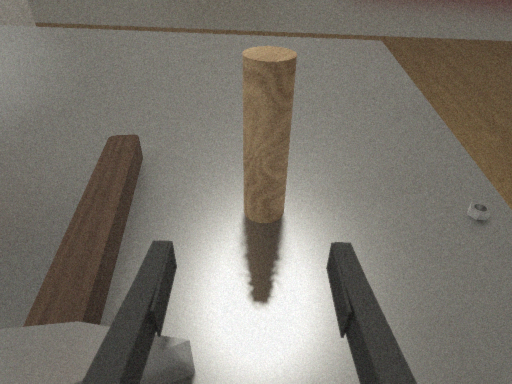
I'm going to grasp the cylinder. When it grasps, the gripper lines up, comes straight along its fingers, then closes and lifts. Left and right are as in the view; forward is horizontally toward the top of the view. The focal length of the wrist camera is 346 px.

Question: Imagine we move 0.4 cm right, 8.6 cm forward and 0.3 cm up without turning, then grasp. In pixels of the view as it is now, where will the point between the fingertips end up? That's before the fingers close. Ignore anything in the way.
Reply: [259, 147]

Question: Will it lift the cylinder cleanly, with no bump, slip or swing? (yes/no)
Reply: no

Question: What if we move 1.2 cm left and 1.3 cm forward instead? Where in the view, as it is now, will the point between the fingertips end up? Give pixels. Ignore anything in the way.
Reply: [224, 232]

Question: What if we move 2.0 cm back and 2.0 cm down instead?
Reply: [251, 324]

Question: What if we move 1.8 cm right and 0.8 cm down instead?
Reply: [293, 268]

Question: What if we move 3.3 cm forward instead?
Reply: [252, 204]

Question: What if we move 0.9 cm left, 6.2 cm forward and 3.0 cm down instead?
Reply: [237, 213]

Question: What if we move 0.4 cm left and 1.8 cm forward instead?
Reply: [243, 225]
